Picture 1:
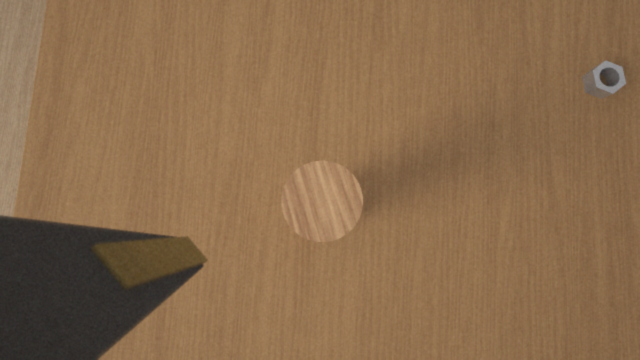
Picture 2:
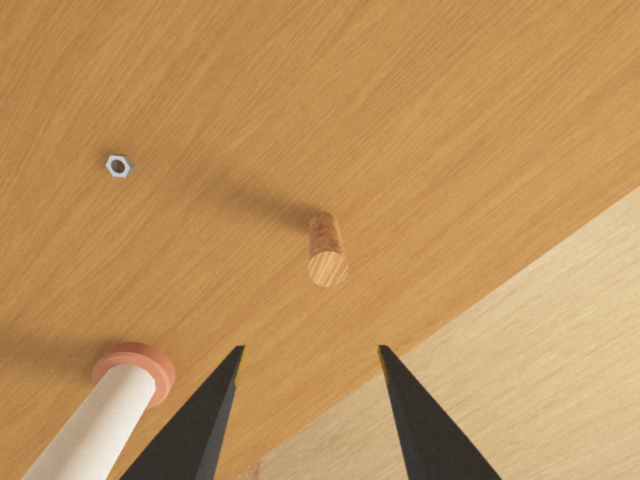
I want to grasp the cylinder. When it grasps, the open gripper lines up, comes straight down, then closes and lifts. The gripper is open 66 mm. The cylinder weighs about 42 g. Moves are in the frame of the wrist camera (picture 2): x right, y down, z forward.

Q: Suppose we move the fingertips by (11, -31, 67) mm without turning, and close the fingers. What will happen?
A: The fingers miss it, and close on air.

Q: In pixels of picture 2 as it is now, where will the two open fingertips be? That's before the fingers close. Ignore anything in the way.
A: (283, 272) and (375, 272)

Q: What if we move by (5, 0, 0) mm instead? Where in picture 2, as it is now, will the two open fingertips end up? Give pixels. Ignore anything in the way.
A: (256, 348) and (387, 347)

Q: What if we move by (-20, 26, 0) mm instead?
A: (206, 400) and (338, 399)

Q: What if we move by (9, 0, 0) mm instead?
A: (264, 348) and (396, 347)

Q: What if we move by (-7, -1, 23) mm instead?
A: (242, 332) and (357, 332)

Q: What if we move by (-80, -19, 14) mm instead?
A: (105, 304) and (227, 304)

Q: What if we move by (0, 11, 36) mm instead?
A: (260, 345) and (366, 345)

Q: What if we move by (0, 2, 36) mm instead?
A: (259, 330) and (366, 330)

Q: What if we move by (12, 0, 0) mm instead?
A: (269, 348) and (400, 347)
